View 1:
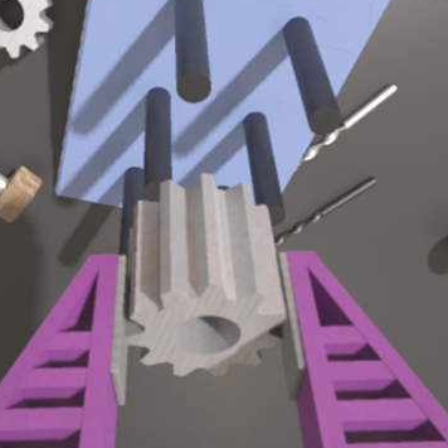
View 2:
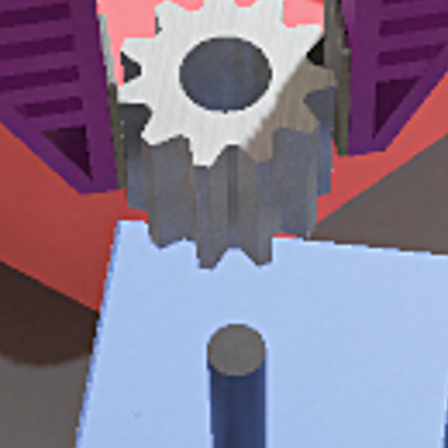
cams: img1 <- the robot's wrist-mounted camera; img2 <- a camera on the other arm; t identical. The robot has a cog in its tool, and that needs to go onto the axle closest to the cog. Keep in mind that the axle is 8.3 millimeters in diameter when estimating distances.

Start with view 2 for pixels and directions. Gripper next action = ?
It's lined up and straight, so slide it straight on.
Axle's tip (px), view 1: (193, 88)
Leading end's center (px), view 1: (199, 227)
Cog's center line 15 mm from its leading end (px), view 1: (203, 292)
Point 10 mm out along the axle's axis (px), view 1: (195, 113)
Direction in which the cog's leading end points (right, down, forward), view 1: [-0.04, -0.75, 0.66]
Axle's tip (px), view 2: (236, 349)
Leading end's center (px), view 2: (227, 182)
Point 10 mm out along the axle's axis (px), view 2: (235, 314)
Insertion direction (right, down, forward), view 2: [0.07, 0.49, 0.87]
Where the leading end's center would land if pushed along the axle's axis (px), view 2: (233, 353)
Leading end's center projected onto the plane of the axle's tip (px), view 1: (191, 90)
